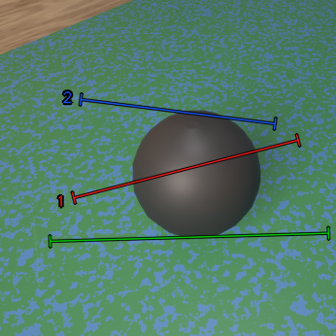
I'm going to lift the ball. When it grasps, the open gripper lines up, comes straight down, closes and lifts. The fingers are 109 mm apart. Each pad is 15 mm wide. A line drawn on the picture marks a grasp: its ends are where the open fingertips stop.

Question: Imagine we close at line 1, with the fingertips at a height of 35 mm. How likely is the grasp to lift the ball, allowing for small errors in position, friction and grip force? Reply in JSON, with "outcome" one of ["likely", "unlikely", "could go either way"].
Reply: {"outcome": "likely"}
